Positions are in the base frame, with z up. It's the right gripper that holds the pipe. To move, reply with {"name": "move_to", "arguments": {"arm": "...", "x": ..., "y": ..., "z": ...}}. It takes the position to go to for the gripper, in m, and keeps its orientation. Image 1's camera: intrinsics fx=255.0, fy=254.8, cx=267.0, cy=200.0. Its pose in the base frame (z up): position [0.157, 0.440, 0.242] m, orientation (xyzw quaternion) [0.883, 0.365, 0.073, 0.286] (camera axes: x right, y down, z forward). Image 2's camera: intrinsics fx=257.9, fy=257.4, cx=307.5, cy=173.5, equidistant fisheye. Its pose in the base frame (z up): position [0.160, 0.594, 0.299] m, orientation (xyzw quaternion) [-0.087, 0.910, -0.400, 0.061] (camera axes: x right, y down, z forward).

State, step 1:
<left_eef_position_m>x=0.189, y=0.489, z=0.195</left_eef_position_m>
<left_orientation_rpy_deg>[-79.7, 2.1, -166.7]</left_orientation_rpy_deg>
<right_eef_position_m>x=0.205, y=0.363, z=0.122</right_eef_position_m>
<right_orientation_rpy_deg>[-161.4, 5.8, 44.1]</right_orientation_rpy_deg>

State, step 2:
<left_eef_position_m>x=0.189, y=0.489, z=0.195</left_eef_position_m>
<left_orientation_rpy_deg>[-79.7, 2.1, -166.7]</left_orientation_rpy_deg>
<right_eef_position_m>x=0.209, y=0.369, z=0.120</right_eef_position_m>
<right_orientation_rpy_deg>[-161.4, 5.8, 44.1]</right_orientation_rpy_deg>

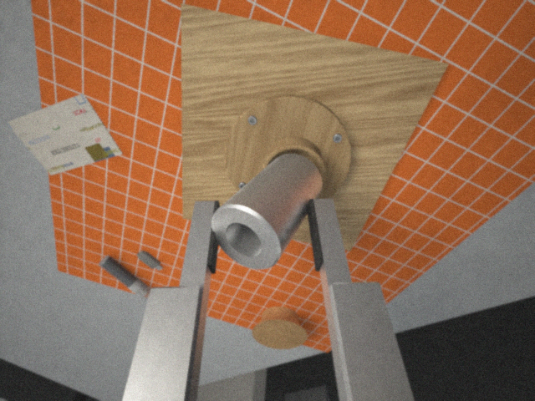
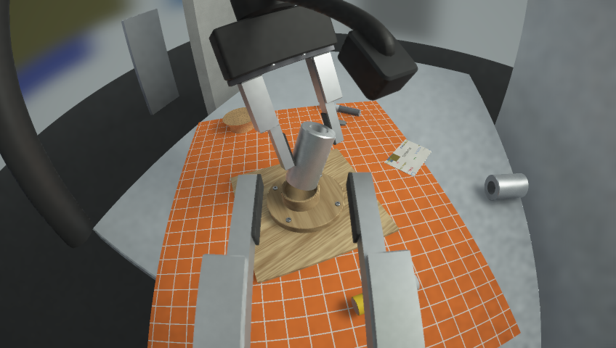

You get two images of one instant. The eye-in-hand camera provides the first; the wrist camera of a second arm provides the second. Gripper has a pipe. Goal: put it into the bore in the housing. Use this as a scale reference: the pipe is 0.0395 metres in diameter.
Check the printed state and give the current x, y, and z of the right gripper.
x=0.209, y=0.369, z=0.120
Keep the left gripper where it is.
{"name": "move_to", "arguments": {"arm": "left", "x": 0.189, "y": 0.489, "z": 0.195}}
